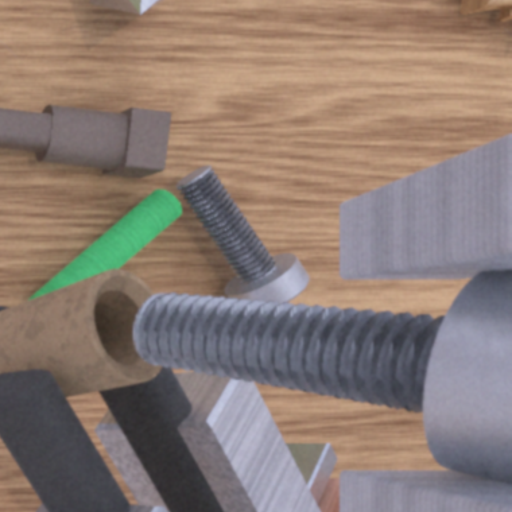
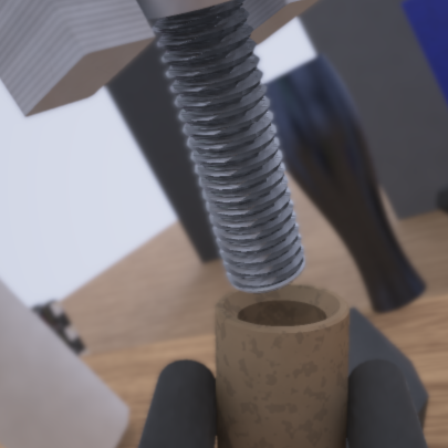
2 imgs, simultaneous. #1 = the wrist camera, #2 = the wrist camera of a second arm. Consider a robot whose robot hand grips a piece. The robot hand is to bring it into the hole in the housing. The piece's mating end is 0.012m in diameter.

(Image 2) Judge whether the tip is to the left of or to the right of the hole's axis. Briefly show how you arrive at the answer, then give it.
Tip at x=267, y=270, hole at x=281, y=303
Gap along the axis ≈ 5.5 mm
Pushed straight in, it lands at x=267, y=305
Its miss has a component of 14.3 px to the left
Scale that way ≈ 6.79 px/mm
Offset = 14.3 / 6.79 = 2.1 mm
Answer: left
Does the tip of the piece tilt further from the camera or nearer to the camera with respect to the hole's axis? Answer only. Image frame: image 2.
further
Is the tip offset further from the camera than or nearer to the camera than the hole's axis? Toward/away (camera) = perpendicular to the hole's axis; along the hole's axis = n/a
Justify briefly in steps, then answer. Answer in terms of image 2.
Image 2: tip at x=267, y=270, hole at x=281, y=303
Image 1: tip at x=156, y=328, hole at x=130, y=324
Let g be the gap along the axis, d the offset away from image 2's camera, and s the offset to the right in image 2
s ≈ -2.1 mm
In image 2 it looks 4.8 mm out along the axis: 0.94 g + 0.35 d = 4.8
In image 1 it looks 1.7 mm across the axis (down is positive): -0.9 d - 0.43 s = 1.7
Solving: g = 5.4 mm, d = -0.9 mm
Answer: nearer
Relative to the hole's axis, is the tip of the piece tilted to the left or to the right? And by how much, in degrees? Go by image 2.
right, 12 degrees
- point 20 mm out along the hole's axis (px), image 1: x=246, y=290
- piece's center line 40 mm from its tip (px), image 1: x=471, y=370
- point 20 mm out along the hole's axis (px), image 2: x=282, y=170
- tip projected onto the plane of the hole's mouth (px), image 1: x=128, y=335
